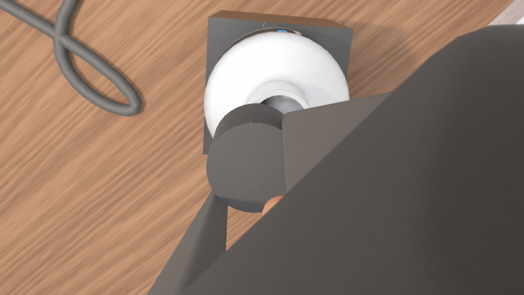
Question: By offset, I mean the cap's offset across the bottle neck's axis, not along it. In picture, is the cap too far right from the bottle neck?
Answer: No
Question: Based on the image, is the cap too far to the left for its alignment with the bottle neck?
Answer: Yes
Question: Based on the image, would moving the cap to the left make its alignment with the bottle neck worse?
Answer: Yes
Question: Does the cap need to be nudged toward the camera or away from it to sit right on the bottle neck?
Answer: Toward it
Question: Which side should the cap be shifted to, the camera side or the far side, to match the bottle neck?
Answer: The camera side, 6.0 mm.
